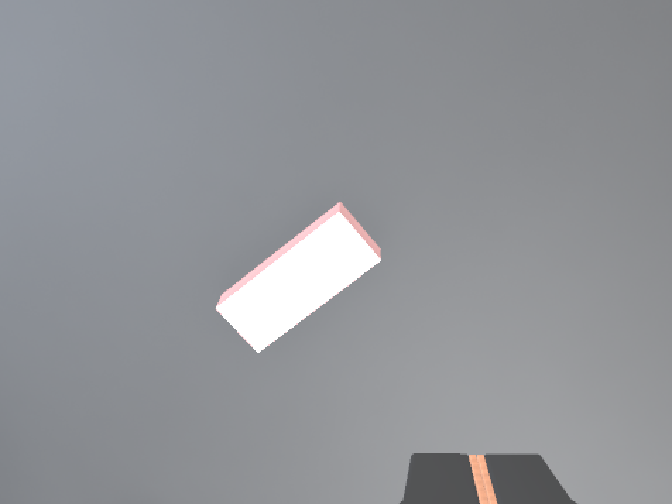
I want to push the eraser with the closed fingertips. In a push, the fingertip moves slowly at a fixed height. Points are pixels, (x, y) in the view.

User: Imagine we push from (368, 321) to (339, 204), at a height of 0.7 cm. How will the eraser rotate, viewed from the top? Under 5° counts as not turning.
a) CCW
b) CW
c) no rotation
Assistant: a
